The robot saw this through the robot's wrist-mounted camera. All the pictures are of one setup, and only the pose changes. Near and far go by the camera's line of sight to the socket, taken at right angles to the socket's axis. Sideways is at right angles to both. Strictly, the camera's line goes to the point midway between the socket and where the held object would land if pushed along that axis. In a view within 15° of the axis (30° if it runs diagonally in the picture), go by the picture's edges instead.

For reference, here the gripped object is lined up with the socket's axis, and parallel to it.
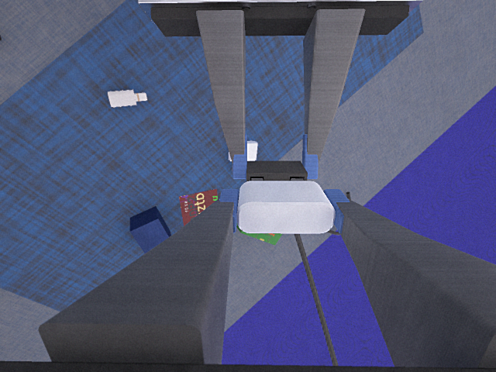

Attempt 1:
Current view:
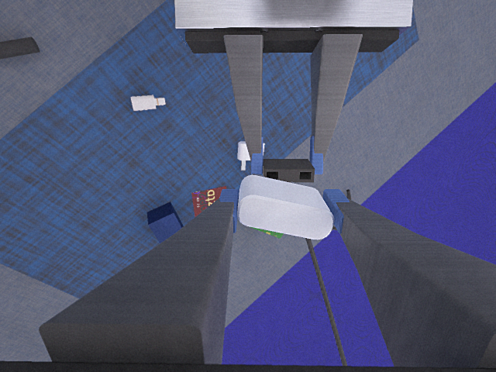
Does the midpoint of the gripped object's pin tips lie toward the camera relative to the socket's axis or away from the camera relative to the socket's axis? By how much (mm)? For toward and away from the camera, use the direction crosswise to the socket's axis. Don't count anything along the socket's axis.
Toward, 9.7 mm
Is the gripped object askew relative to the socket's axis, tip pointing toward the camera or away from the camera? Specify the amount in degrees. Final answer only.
0°
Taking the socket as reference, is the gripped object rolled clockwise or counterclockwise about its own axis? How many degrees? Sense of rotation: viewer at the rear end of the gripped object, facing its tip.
Clockwise, 13°
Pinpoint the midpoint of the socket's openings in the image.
(288, 175)
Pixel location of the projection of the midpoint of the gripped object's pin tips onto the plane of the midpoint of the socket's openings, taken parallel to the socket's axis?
(272, 166)

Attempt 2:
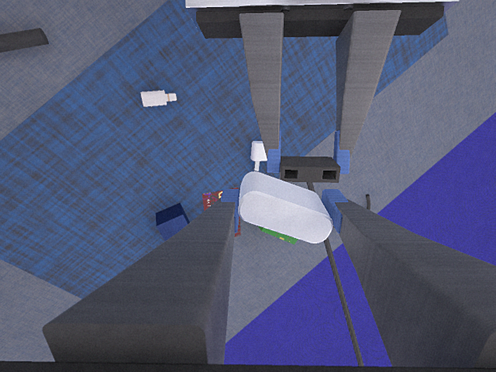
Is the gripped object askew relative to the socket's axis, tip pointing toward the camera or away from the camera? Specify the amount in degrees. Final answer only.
Toward, 2°
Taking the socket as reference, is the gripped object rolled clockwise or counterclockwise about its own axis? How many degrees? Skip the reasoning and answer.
Clockwise, 20°
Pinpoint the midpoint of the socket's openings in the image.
(310, 174)
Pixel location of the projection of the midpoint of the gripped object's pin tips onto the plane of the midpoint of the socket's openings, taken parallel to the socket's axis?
(276, 176)

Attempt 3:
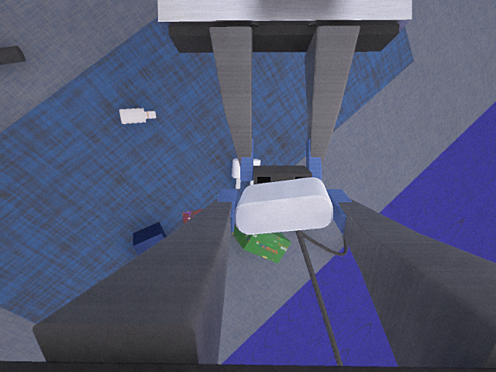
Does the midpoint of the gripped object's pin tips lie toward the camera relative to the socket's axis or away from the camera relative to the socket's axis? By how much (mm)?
Toward, 0.5 mm
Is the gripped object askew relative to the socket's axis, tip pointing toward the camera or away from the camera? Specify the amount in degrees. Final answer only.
0°
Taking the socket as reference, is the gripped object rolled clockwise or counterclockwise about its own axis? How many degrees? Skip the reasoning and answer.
Counterclockwise, 10°
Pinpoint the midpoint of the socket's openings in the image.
(282, 181)
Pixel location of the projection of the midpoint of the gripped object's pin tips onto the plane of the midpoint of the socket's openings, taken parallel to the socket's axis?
(282, 180)

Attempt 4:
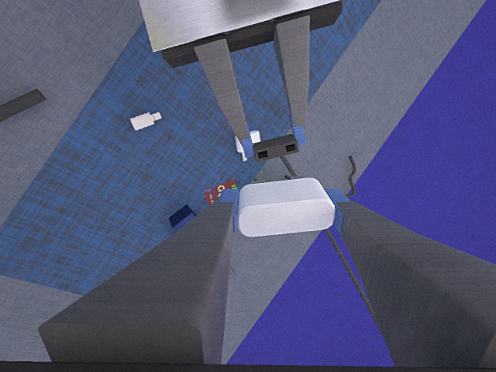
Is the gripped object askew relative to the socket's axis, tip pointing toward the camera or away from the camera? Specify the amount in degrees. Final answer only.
Away, 2°
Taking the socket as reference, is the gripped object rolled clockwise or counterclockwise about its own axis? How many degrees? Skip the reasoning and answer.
Clockwise, 6°
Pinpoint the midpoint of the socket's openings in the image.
(276, 151)
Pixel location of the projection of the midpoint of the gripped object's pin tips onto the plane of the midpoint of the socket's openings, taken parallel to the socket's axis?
(267, 152)

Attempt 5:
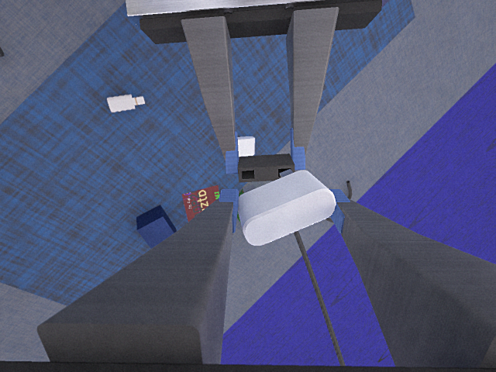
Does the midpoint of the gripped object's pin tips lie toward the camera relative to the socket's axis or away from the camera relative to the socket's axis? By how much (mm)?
Away, 0.1 mm
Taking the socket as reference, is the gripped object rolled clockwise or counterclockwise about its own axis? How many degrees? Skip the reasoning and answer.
Counterclockwise, 17°
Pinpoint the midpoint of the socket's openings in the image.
(266, 173)
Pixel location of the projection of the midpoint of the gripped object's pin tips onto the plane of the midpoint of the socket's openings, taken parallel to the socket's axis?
(266, 174)

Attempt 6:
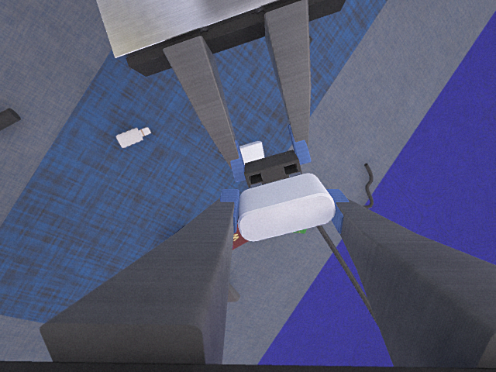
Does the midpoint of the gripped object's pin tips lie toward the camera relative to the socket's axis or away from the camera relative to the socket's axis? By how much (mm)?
Toward, 0.1 mm
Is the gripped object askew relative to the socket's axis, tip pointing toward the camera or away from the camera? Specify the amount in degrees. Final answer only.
0°
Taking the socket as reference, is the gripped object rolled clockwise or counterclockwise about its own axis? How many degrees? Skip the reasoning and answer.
0°
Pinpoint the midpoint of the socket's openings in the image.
(273, 174)
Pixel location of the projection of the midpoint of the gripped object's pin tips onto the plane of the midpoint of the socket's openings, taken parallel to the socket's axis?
(273, 173)

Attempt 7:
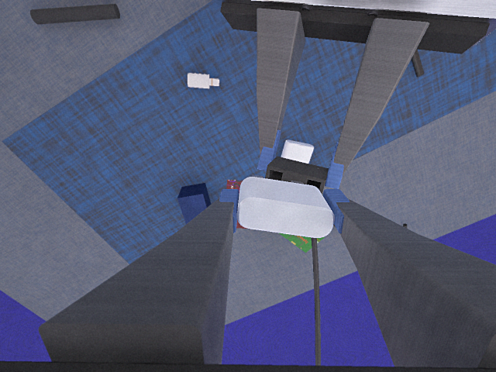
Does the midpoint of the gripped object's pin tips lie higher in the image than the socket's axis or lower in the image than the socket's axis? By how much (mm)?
Higher, 0.6 mm
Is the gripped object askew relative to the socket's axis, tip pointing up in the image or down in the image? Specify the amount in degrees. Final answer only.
Up, 1°
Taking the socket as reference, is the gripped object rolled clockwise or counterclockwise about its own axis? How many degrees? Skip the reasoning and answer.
0°
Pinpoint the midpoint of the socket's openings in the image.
(293, 180)
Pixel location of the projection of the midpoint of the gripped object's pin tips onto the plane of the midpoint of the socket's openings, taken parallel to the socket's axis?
(279, 177)
